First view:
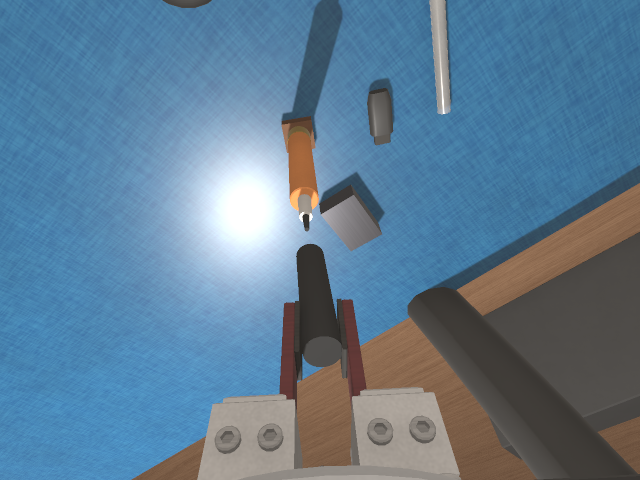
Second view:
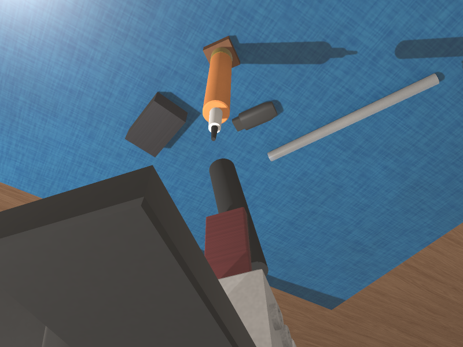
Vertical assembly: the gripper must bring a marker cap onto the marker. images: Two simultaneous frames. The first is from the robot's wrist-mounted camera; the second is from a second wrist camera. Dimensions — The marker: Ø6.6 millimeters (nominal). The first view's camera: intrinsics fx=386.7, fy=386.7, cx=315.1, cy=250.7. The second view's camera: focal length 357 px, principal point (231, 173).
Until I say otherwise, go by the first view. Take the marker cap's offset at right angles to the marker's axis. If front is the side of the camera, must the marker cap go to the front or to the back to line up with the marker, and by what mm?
To the back, 4.9 mm.

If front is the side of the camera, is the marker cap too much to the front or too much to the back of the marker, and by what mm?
Too much to the front, 4.9 mm.

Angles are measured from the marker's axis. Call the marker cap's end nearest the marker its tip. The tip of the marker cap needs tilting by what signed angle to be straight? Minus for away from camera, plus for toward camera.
+11°
